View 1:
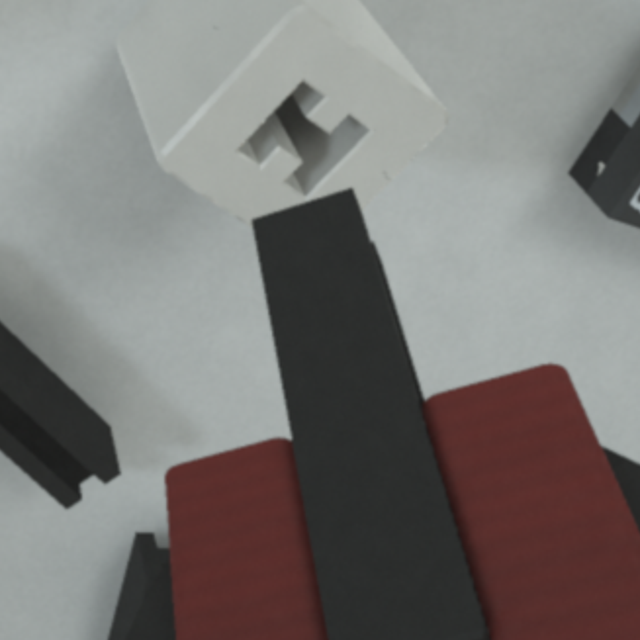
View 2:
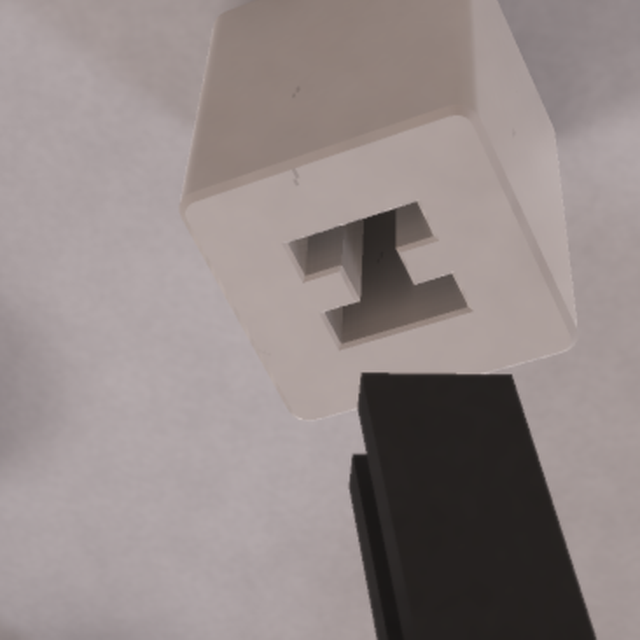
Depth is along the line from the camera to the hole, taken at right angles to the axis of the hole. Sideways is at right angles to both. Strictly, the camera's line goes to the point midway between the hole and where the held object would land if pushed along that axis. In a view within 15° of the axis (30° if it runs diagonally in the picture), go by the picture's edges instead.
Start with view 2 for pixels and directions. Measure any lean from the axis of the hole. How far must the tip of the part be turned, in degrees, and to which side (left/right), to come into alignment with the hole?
9 degrees, right

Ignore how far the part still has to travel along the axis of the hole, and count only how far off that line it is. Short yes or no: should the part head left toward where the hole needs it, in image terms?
Yes

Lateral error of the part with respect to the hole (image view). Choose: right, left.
Right

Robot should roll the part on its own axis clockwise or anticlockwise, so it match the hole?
anticlockwise

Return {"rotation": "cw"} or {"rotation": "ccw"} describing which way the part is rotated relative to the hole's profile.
{"rotation": "cw"}
